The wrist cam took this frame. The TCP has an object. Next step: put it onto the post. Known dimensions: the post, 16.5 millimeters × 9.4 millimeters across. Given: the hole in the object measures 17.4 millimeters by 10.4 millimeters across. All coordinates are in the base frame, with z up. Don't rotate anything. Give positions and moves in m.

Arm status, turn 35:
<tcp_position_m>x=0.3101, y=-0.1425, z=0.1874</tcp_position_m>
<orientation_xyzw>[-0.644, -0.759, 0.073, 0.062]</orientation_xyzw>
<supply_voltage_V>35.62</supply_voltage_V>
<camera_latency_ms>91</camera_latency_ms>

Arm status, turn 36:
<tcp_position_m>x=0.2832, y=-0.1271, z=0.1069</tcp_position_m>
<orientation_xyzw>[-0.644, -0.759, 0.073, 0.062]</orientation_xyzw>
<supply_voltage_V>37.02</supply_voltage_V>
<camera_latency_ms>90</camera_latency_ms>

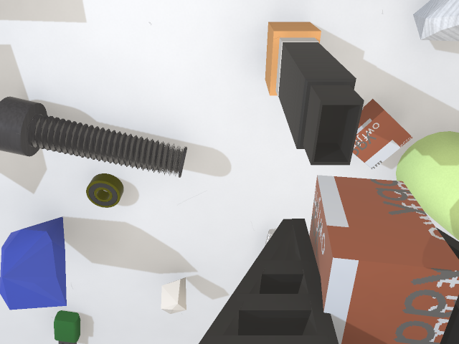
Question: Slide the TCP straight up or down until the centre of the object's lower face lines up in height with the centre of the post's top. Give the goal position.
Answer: x=0.2832, y=-0.1271, z=0.0839
